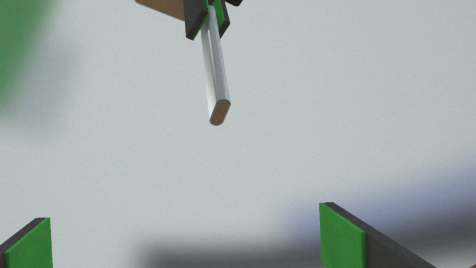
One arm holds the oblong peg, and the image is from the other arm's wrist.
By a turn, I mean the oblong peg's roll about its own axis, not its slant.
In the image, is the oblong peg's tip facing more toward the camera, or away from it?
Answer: toward
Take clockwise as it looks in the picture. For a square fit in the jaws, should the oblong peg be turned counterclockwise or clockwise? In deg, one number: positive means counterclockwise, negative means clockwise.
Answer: -14
